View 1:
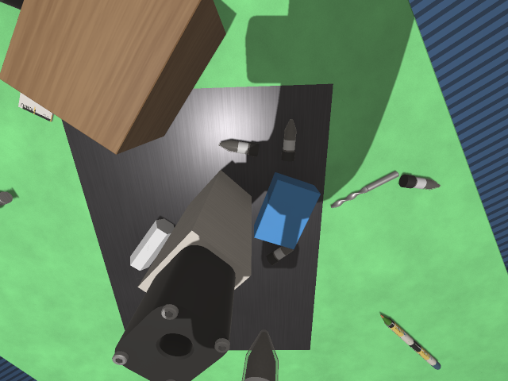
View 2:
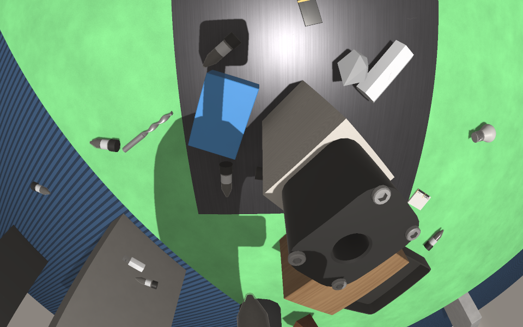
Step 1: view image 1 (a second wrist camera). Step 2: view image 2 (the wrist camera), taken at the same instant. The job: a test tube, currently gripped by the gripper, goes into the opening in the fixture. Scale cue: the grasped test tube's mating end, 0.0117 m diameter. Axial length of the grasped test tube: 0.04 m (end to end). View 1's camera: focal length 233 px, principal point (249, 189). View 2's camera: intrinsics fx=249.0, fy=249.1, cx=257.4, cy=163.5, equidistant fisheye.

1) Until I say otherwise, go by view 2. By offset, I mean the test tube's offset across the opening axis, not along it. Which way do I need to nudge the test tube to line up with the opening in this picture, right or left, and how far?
Right, 42.4 mm
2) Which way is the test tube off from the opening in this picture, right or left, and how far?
Left, 42.4 mm
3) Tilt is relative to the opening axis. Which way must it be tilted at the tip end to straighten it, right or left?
right
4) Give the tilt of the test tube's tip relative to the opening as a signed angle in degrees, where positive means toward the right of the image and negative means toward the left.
-8°
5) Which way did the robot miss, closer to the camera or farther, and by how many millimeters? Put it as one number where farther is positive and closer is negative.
+10.5 mm
